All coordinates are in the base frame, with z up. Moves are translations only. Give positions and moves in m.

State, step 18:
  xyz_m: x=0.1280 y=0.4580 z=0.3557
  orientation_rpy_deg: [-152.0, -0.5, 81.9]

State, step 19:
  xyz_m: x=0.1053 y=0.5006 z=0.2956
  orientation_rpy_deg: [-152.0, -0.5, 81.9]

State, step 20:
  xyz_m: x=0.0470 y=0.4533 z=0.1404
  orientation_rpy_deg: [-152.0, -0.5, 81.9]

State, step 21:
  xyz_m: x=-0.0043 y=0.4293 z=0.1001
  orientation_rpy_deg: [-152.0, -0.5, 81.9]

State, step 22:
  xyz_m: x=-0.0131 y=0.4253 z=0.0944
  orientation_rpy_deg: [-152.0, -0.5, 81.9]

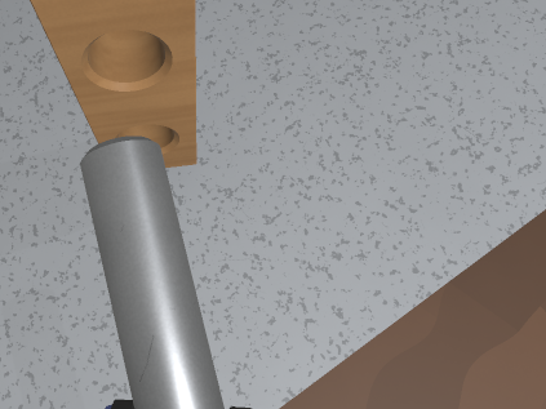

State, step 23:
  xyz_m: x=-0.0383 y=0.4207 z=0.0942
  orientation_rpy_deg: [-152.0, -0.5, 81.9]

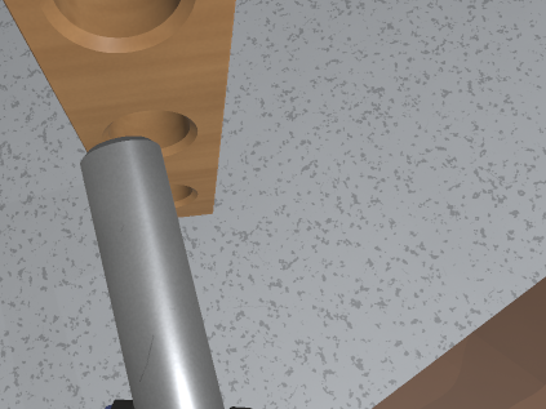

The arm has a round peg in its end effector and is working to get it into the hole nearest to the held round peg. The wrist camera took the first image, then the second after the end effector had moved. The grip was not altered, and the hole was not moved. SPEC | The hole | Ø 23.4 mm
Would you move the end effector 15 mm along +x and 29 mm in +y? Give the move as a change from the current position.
x=0.0150 y=0.0290 z=0.0000
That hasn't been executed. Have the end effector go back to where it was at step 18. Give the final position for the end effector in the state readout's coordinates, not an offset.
x=0.1280 y=0.4580 z=0.3557
